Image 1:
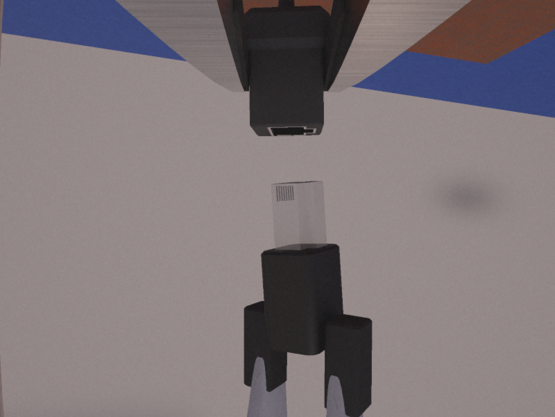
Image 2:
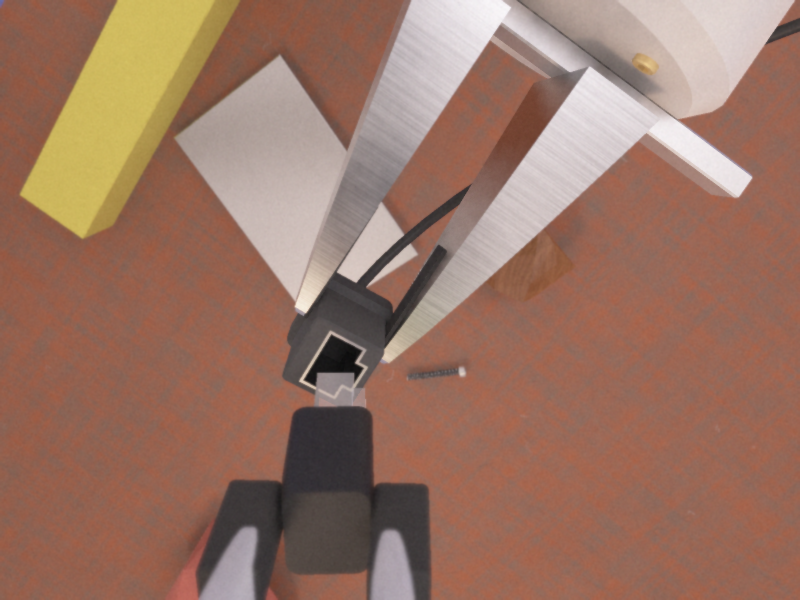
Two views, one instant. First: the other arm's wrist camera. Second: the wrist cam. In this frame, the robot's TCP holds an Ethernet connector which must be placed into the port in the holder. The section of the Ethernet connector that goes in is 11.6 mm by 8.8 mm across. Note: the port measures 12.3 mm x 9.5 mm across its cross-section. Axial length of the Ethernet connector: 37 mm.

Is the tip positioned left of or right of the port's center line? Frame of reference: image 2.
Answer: right

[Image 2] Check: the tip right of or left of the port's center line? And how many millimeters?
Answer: right, 1.8 mm

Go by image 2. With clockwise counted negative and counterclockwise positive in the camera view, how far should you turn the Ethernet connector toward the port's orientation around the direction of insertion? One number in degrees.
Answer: -30°

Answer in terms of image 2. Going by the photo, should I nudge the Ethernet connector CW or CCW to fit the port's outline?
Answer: Nudge it 30° CW.

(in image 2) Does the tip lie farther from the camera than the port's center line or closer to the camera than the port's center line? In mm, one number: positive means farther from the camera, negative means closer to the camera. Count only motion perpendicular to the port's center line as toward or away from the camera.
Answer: +0.6

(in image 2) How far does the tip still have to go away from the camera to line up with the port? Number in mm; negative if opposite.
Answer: -0.6

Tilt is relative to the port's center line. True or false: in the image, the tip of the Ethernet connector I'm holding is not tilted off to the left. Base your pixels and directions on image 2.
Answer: False

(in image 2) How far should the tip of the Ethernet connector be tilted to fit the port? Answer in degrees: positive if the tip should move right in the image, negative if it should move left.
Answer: +3°

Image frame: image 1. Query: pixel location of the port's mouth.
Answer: (287, 131)

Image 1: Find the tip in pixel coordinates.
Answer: (296, 182)

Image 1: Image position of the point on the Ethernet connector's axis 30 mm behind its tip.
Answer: (304, 312)

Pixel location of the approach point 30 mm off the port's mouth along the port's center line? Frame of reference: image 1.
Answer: (289, 261)

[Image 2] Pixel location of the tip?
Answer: (336, 398)

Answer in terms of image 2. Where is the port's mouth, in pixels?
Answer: (332, 365)

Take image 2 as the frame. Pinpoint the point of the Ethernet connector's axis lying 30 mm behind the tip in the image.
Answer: (329, 502)

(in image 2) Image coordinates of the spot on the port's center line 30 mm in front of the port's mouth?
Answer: (316, 449)

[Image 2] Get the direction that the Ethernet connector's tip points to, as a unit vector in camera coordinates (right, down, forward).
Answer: [-0.04, -0.41, 0.91]

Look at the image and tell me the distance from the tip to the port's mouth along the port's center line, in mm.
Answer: 11.8 mm

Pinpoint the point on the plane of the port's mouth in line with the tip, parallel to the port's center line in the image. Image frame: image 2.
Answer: (341, 369)

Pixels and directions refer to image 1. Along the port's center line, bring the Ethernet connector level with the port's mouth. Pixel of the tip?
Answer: (296, 131)
